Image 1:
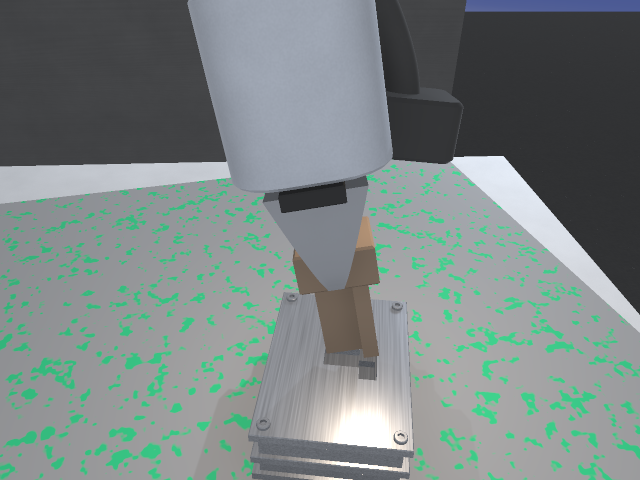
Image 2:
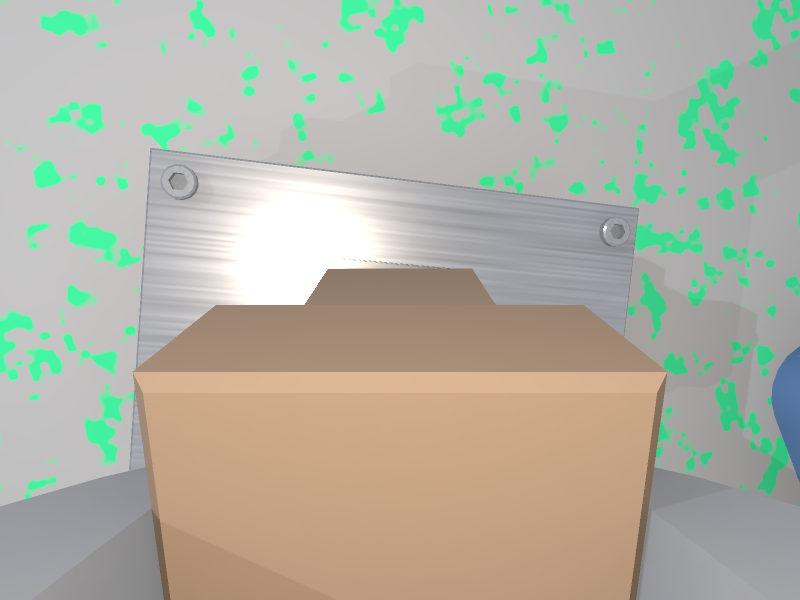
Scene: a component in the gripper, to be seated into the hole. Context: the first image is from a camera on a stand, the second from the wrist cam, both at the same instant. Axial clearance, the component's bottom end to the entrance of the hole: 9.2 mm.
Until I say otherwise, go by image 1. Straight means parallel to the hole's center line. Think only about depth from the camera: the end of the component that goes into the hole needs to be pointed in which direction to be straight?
Away from the camera
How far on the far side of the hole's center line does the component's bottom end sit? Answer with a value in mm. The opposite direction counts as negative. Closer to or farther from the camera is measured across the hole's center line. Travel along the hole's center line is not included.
+0.2
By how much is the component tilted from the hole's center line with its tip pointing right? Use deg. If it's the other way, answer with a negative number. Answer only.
+12
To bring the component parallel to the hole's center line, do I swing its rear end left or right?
Right
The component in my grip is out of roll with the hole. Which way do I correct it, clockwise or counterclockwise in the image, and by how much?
Clockwise, by 6°.
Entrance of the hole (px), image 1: (350, 357)
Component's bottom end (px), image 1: (351, 343)
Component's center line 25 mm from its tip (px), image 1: (343, 299)
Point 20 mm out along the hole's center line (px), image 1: (352, 327)
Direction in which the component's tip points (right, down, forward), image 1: [0.17, 0.90, 0.41]
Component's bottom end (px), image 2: (399, 337)
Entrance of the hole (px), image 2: (393, 330)
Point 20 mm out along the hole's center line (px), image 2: (413, 347)
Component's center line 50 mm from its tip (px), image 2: (399, 528)
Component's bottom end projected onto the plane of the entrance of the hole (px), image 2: (391, 330)
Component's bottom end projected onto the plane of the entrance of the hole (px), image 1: (350, 357)
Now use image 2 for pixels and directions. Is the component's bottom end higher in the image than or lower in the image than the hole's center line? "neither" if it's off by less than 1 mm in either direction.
neither
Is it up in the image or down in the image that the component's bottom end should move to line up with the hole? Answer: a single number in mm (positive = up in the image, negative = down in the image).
0.0
